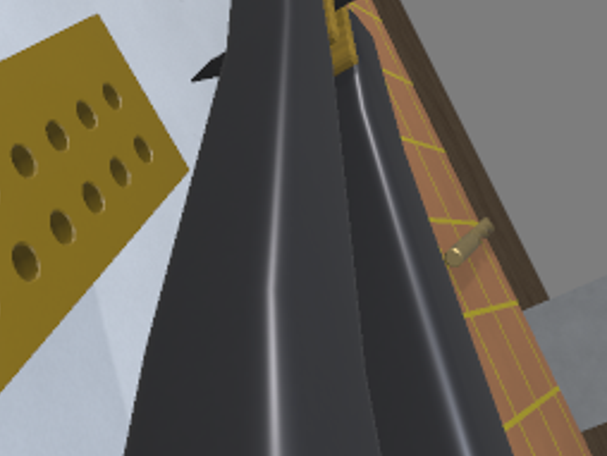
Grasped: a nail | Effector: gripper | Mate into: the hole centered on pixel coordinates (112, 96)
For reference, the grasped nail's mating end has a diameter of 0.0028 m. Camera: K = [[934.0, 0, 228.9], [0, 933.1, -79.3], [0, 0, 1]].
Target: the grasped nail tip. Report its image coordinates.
(191, 81)
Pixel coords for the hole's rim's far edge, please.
(118, 93)
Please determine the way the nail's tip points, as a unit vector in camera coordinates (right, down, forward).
[-0.82, 0.50, 0.28]
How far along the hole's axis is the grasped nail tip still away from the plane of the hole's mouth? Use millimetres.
16.3 mm
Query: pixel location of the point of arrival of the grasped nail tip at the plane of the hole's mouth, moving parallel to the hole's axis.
(106, 129)
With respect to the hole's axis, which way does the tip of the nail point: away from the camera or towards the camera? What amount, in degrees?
Hard to tell from this view: probably between 7° towards and 29° away. I'd look again from closer, or from another side.
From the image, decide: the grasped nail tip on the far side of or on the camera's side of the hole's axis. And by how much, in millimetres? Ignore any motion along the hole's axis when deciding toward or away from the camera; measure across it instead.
Camera's side, 6.9 mm
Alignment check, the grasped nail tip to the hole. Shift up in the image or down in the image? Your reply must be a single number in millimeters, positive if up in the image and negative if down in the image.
4.1
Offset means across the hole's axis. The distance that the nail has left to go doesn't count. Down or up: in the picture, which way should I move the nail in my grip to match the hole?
up
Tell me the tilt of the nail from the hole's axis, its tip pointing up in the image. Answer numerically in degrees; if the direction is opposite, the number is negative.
0
